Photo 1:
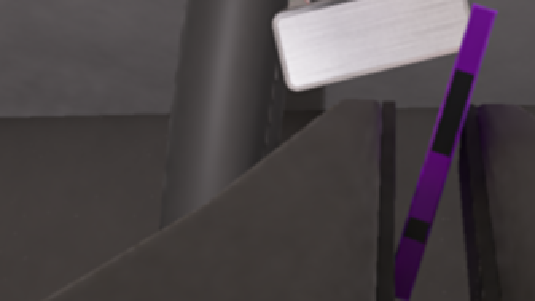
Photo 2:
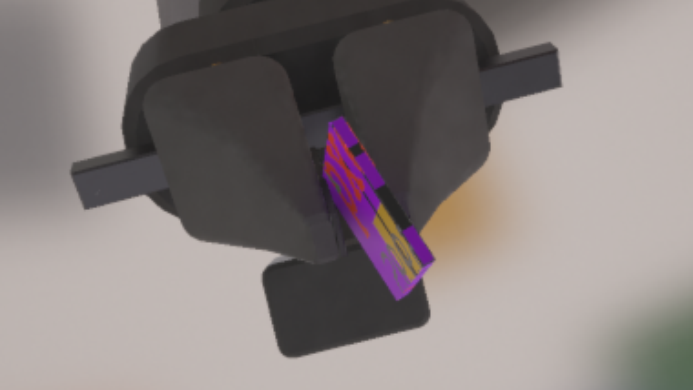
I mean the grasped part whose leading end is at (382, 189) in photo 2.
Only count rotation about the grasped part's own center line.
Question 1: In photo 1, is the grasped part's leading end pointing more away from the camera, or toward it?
Away
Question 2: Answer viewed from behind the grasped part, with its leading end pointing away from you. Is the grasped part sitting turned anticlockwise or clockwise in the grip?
Clockwise
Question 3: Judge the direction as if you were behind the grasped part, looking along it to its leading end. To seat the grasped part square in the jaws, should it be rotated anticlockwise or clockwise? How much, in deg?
Anticlockwise, 17.1°
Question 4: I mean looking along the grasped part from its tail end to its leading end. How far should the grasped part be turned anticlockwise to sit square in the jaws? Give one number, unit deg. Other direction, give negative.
17.1
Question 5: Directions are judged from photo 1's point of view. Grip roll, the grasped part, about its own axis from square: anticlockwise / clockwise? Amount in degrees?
Clockwise, 17.1°
